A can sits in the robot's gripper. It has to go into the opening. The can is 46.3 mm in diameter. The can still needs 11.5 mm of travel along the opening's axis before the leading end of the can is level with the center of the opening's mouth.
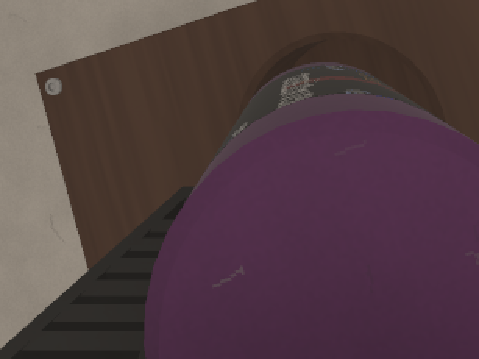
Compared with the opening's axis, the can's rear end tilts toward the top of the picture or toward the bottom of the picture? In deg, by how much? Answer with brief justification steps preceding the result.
Leading end at (324, 153)
50 mm back along its center line: (337, 210)
If it were straight, that would be at (278, 214)
The difference has a component of 5.5 px toward the top of the picture
At about 5.75 px/mm, that's 5.5 / 5.75 = 1.0 mm
Its rear end leans asin(1.0 / 50) = 1° that way, so its leading end points toward the bottom of the picture
=> Up, 1 degree
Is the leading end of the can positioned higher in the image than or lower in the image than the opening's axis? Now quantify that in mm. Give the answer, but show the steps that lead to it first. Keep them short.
Leading end at (324, 153), opening at (338, 138)
Gap along the axis ≈ 11.5 mm
Pushed straight in, it lands at (331, 144)
Its miss has a component of 5.9 px toward the bottom of the picture
Scale that way ≈ 3.71 px/mm
Offset = 5.9 / 3.71 = 1.6 mm
=> Lower, 1.6 mm
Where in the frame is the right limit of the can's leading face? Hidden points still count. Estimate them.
(407, 153)
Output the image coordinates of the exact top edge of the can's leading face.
(324, 69)
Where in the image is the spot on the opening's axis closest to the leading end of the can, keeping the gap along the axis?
(331, 147)
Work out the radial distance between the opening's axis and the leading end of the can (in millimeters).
2.4 mm
